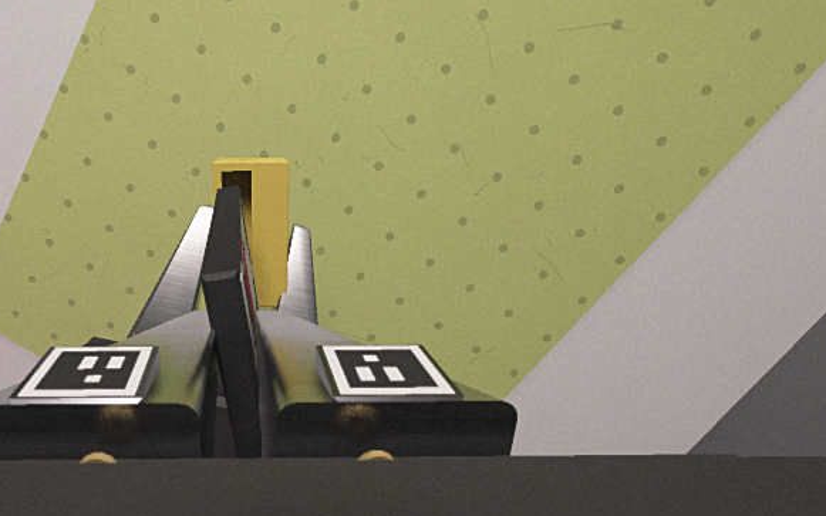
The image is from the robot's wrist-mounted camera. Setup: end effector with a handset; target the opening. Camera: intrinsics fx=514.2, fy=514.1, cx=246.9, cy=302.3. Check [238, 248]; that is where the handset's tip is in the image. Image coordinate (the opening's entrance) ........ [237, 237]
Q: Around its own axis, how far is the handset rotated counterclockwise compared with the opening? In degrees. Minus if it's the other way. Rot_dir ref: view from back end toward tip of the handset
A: 8

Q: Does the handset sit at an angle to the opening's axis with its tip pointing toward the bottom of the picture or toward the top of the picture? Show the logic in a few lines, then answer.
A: Tip at [238, 248]
50 mm back along its center line: [238, 295]
If it were straight, that would be at [233, 285]
The difference has a component of 9.4 px toward the bottom of the picture
At about 2.96 px/mm, that's 9.4 / 2.96 = 3.2 mm
Its back end leans asin(3.2 / 50) = 4° that way, so its tip points toward the top of the picture
Answer: Up

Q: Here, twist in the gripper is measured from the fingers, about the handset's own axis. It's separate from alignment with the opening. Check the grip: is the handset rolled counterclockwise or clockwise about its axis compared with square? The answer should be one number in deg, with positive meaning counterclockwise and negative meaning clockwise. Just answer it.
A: 9

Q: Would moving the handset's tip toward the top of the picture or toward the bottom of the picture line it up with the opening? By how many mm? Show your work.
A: Tip at [238, 248], opening at [237, 237]
Gap along the axis ≈ 9.9 mm
Pushed straight in, it lands at [239, 243]
Its miss has a component of 5.6 px toward the bottom of the picture
Scale that way ≈ 2.29 px/mm
Offset = 5.6 / 2.29 = 2.4 mm
Answer: Up, 2.4 mm
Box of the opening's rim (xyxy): [221, 170, 252, 299]
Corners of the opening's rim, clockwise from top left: [221, 171], [251, 170], [252, 298], [224, 299]
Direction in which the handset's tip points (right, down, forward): [-0.01, -0.40, 0.92]
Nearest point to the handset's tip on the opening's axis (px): [236, 242]
